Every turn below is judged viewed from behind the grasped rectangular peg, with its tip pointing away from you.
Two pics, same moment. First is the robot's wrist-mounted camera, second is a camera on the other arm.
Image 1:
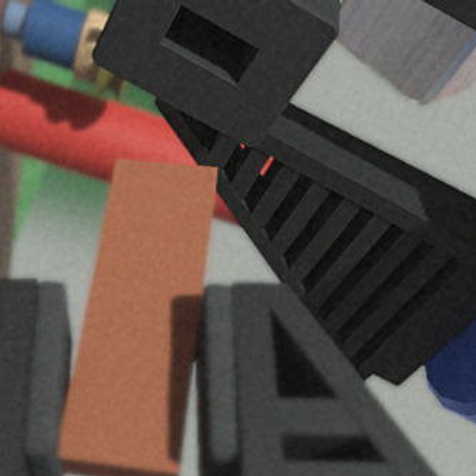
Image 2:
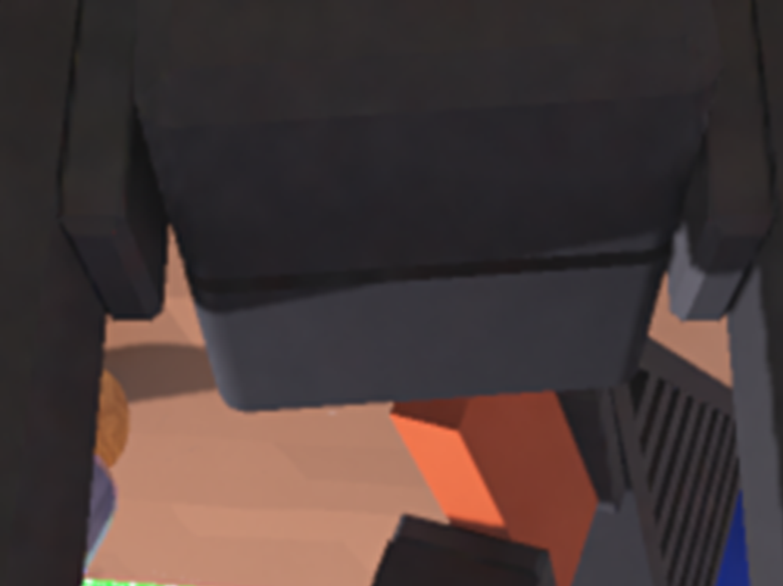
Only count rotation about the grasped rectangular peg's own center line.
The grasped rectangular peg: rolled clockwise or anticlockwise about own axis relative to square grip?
Anticlockwise

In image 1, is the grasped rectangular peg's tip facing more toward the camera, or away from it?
Away
